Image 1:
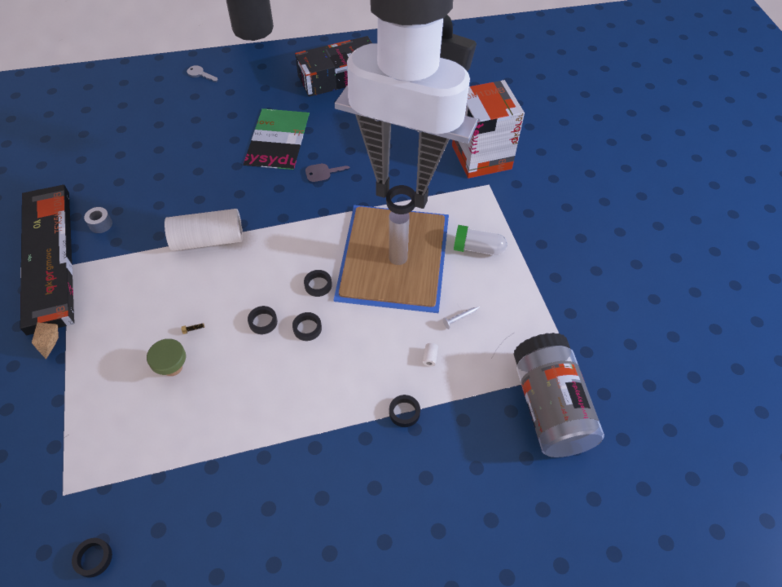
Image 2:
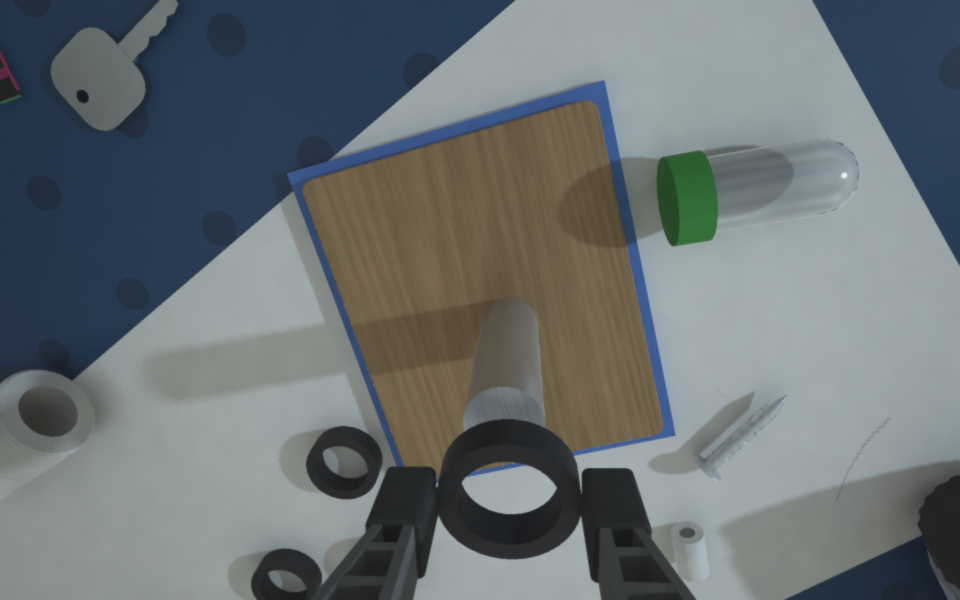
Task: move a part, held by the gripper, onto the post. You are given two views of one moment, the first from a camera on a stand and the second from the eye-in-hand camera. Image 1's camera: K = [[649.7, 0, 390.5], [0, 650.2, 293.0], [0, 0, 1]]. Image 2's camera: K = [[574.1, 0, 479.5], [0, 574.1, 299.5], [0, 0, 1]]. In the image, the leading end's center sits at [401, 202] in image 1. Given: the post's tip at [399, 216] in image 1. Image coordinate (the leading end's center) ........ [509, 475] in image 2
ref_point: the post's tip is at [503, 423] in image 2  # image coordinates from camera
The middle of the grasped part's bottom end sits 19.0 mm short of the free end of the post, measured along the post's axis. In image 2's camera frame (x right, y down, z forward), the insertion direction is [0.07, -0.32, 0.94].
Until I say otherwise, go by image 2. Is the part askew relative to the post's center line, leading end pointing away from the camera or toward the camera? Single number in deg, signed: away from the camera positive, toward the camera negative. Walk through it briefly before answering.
Leading end at [509, 475]
10 mm back along its center line: [507, 513]
If it were straight, that would be at [508, 509]
The difference has a component of 3.4 px away from the camera
At about 4.65 px/mm, that's 3.4 / 4.65 = 0.7 mm
Its tail end leans asin(0.7 / 10) = 4° that way, so its leading end points toward the camera
Answer: -4
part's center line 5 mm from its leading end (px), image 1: [401, 199]
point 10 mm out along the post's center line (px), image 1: [399, 208]
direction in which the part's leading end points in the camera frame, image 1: [0.03, 0.50, 0.86]
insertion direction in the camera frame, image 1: [-0.01, 0.56, 0.83]
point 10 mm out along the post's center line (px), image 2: [502, 448]
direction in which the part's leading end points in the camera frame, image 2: [0.07, -0.39, 0.92]
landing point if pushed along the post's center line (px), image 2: [511, 424]
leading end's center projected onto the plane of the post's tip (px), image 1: [400, 216]
